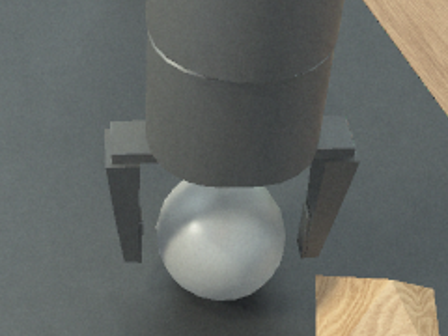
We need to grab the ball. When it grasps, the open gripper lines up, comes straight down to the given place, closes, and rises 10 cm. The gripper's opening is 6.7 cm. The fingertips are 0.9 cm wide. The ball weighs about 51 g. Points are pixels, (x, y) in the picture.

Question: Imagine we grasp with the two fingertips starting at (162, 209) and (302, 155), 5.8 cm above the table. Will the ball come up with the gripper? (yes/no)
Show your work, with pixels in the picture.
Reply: Way in: clear.
Between the pads: nothing. They close 0.4 cm short of it.
Answer: no
